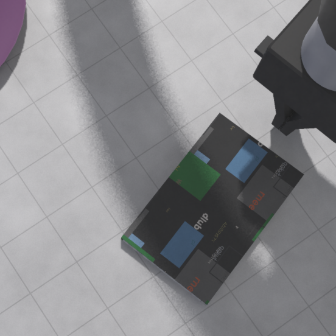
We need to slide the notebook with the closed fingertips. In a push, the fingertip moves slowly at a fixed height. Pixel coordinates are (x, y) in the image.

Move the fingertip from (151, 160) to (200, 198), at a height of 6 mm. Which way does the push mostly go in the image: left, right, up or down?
right

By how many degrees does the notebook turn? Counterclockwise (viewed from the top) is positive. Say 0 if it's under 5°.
0
